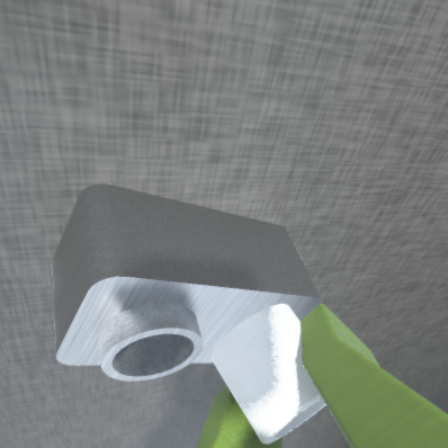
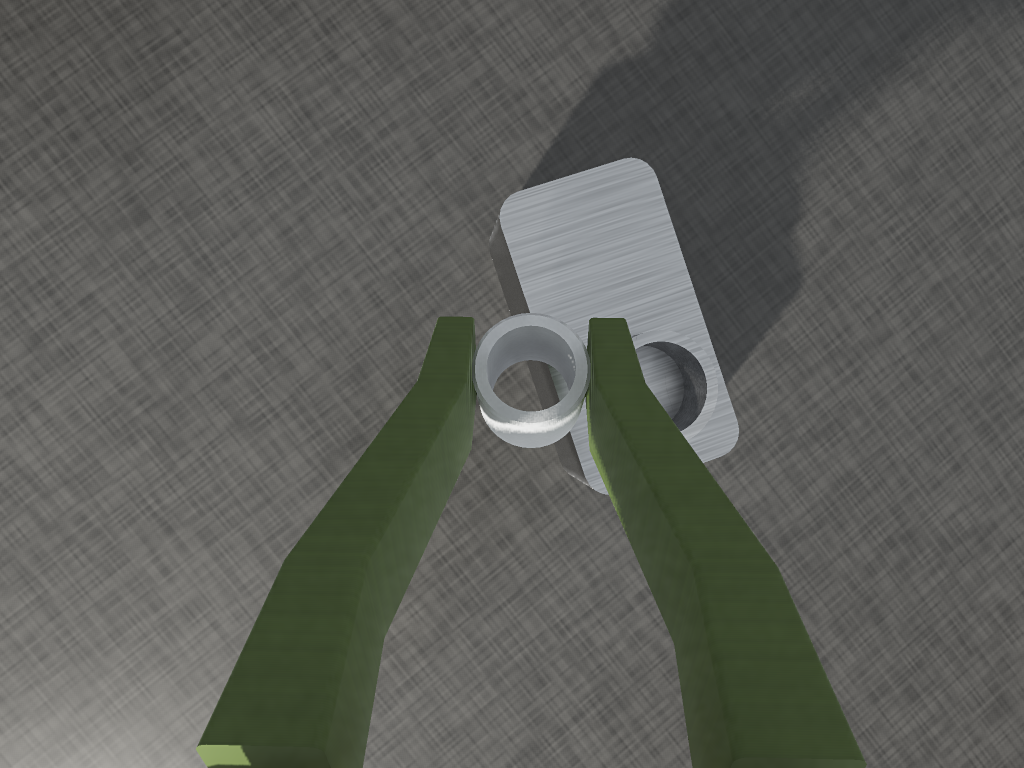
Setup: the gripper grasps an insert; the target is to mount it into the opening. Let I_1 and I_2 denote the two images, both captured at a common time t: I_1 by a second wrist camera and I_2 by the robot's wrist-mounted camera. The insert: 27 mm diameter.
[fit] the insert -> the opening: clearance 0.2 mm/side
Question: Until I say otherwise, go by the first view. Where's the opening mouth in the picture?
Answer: (154, 356)
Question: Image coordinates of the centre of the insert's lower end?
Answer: (252, 334)
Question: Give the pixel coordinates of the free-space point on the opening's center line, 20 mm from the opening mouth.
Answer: (165, 410)
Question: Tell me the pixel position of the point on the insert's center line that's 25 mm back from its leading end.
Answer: (301, 407)
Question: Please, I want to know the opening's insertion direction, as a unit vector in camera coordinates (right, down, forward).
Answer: [-0.35, -0.74, 0.57]
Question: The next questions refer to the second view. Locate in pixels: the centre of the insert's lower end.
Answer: (530, 397)
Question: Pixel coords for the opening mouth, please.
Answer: (661, 388)
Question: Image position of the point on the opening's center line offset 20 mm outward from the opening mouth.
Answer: (685, 388)
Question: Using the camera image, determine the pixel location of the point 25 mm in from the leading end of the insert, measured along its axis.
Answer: (531, 370)
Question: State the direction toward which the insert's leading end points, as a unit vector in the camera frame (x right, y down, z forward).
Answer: [0.02, 0.26, 0.97]
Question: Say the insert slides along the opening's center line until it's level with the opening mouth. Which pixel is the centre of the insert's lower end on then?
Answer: (523, 396)
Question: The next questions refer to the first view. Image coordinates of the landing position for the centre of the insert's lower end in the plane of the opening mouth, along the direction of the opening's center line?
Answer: (236, 289)
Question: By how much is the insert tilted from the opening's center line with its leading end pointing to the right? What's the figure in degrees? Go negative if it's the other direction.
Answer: -15
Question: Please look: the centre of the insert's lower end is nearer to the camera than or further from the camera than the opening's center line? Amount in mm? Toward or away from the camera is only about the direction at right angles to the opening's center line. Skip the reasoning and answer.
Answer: Nearer, 26.6 mm
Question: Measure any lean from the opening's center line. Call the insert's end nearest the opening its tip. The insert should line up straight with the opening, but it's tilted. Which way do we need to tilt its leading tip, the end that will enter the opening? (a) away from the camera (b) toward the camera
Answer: a
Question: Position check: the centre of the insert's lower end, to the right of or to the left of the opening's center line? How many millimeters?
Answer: Right, 30.7 mm
